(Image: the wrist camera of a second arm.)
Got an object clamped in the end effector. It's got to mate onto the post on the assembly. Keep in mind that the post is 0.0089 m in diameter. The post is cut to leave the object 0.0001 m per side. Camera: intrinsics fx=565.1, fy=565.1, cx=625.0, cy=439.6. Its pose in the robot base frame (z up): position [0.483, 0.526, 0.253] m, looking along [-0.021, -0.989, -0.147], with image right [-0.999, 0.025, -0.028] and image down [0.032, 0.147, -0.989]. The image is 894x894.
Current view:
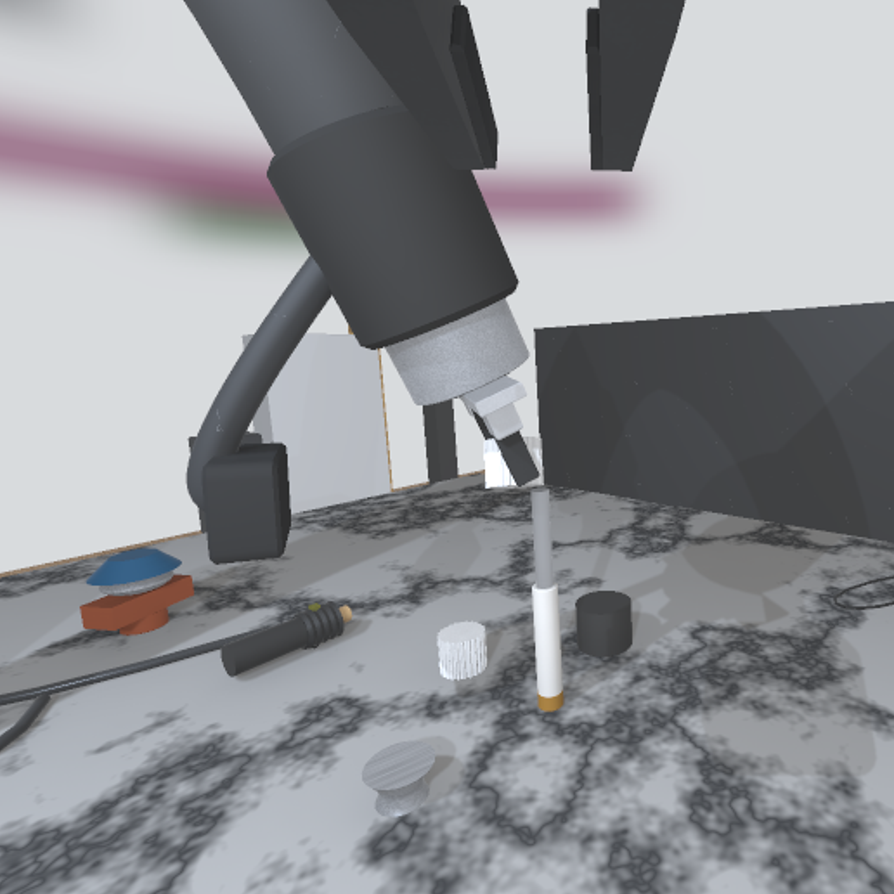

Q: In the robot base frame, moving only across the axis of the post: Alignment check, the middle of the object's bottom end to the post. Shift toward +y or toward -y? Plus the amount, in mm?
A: Hard to tell from this view: somewhere between 11.0 mm -y and 3.0 mm +y. A closer look or another angle would help.

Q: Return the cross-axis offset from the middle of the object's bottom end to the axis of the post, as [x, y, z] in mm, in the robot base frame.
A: [-10.5, -9.0, 0.0]

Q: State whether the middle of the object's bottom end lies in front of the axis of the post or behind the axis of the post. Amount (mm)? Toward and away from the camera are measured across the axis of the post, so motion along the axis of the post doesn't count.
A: Hard to tell from this view: somewhere between 19.0 mm in front and 3.0 mm in front. I'd look again from closer, or from another side.

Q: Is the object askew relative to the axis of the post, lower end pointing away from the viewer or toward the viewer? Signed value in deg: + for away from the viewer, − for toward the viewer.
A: -16

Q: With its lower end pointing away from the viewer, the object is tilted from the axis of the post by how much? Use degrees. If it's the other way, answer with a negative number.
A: -16

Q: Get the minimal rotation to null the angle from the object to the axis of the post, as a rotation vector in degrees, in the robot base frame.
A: [-16, -2, 0]

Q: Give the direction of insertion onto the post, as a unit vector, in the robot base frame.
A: [0.00, 0.00, -1.00]

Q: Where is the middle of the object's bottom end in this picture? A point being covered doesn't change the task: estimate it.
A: [515, 486]

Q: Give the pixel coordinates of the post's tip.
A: [539, 489]

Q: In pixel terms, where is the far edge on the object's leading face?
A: [515, 488]

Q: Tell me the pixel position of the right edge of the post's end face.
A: [548, 489]

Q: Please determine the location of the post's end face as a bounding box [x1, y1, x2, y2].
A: [530, 487, 548, 492]

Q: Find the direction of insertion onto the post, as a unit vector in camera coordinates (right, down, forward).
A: [0.03, 0.99, 0.15]

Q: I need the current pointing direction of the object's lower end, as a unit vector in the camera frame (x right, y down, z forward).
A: [0.07, 0.99, -0.13]

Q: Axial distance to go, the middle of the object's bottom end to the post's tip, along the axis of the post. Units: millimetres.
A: 4.1 mm

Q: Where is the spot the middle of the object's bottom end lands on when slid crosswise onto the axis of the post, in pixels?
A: [539, 481]

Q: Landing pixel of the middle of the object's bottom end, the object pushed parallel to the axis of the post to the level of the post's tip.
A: [515, 495]
